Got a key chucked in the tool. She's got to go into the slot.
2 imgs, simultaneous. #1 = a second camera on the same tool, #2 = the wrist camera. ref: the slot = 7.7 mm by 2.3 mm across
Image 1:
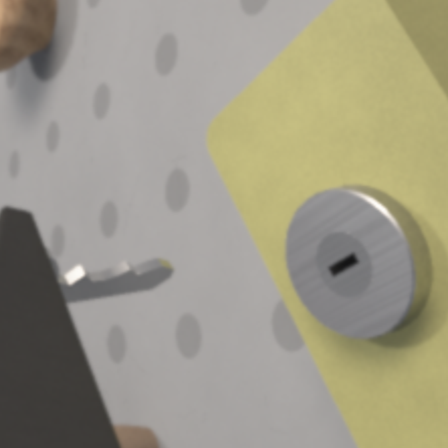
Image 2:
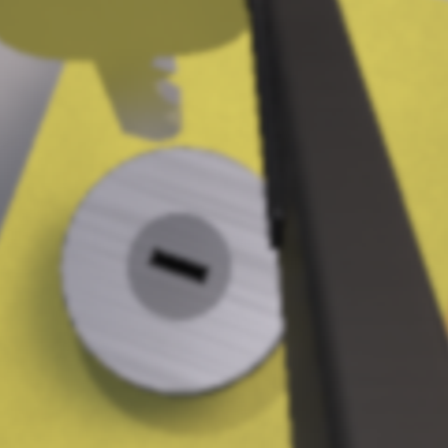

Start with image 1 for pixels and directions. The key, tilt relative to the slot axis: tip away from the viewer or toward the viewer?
toward

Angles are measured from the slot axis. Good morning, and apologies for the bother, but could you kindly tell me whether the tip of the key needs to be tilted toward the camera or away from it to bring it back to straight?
Away

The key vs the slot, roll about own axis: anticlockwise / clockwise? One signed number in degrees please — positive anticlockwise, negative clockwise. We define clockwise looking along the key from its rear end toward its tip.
21.2

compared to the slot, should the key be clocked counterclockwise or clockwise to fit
clockwise

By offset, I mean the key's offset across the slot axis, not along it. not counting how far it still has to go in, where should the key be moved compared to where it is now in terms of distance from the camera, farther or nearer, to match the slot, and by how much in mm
nearer, 2.2 mm

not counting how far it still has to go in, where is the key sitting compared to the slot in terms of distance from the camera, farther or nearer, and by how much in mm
farther, 2.2 mm

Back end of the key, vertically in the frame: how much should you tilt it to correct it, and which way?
5.1°, down
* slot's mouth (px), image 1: (343, 264)
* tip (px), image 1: (169, 269)
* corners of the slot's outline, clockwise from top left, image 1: (327, 267), (354, 251), (359, 262), (333, 277)
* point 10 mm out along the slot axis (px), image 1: (307, 275)
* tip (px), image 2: (161, 131)
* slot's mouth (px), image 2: (179, 265)
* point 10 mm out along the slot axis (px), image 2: (170, 253)
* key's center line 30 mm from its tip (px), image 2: (122, 20)
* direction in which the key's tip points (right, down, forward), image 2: [0.14, 0.49, 0.86]
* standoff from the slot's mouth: 39.6 mm
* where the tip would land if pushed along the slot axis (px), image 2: (197, 201)
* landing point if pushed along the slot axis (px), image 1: (322, 228)
